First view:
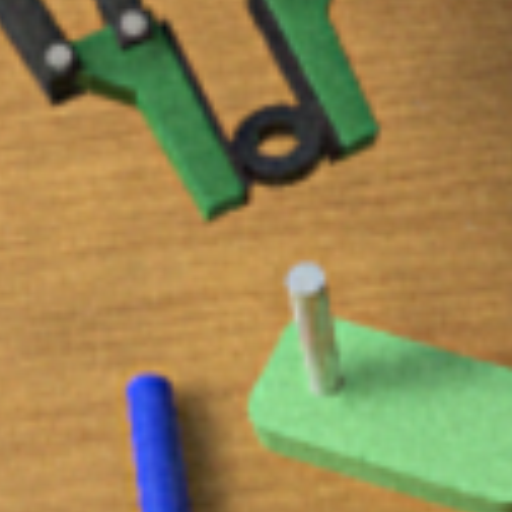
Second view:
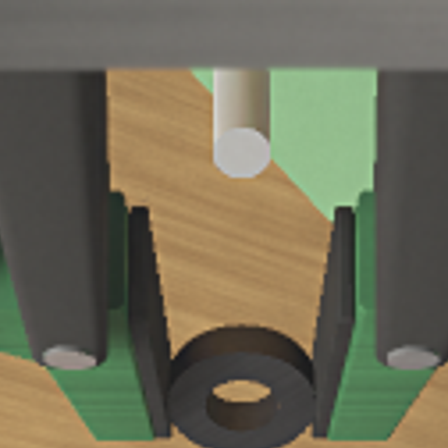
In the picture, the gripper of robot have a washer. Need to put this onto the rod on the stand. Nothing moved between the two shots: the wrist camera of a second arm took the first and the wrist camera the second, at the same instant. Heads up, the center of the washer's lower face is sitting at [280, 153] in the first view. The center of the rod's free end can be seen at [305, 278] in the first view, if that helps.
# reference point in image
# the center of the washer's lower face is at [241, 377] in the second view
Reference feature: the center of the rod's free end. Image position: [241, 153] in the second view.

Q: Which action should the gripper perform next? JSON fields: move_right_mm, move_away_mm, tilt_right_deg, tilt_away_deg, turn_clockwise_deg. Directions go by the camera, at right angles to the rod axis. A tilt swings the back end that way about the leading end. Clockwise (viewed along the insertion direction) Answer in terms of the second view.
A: {"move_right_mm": 0.0, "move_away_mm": -0.2, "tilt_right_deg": 0, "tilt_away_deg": 0, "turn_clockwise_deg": 0}
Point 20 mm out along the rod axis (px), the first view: [293, 220]
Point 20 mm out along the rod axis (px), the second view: [241, 254]
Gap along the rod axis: 41 mm
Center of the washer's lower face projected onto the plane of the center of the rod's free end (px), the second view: [241, 154]
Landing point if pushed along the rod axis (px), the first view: [305, 279]
